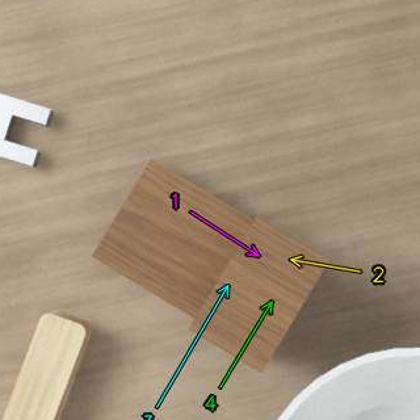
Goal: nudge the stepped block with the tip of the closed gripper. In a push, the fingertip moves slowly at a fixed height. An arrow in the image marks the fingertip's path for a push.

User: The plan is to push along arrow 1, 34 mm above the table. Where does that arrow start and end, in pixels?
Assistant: From (190, 211) to (258, 255)

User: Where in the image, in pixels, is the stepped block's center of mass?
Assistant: (231, 274)

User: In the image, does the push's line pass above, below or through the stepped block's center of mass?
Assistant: Above it

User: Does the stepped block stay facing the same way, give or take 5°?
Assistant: No
